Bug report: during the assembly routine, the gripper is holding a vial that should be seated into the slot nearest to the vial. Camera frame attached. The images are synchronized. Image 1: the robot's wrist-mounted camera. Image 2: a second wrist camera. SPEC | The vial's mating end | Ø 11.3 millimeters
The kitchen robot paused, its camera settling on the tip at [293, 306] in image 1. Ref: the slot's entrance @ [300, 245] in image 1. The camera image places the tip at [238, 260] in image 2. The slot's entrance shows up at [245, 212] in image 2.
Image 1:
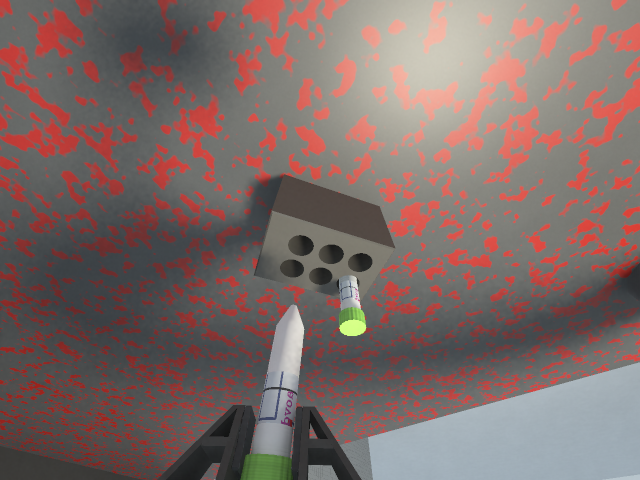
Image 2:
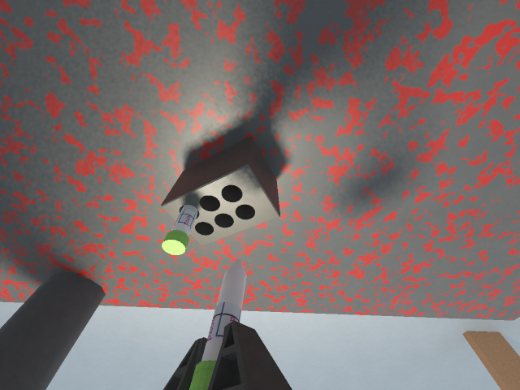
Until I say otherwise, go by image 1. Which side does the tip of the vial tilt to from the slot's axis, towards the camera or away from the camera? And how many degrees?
Towards, 7.2°
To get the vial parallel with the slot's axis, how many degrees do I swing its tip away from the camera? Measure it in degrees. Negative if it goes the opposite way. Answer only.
+7.2
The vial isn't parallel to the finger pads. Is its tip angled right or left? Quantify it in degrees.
Right, 2.5°
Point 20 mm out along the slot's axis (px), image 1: [298, 269]
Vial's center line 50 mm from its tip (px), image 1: [270, 456]
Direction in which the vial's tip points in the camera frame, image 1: [0.06, -0.67, 0.74]
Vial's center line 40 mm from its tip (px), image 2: [222, 337]
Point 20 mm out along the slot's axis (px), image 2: [243, 232]
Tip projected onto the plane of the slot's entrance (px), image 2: [244, 211]
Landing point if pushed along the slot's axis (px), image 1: [300, 247]
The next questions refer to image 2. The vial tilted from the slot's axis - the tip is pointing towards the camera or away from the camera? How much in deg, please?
Away, 6.2°
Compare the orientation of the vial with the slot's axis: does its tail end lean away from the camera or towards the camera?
Towards
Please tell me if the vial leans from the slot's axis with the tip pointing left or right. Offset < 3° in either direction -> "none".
Right
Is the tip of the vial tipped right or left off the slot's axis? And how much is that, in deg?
Right, 4.1°
